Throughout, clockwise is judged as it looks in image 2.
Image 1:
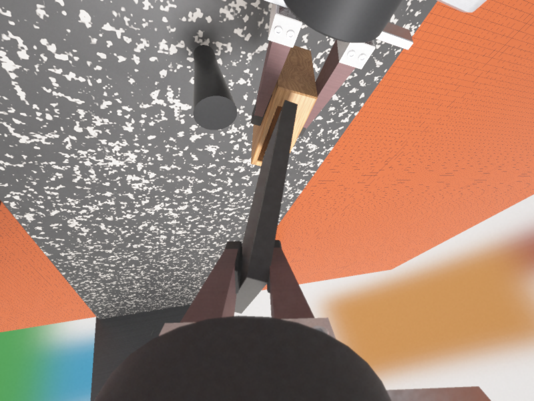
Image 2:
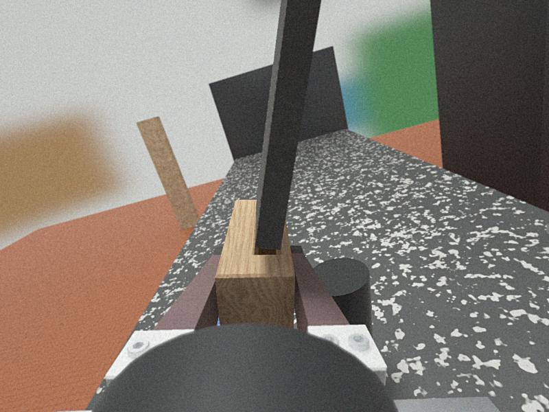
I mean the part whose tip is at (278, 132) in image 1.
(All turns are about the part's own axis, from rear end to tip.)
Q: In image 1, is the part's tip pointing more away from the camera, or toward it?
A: Away
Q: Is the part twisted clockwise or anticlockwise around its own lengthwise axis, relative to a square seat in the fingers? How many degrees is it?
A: Clockwise, 15°
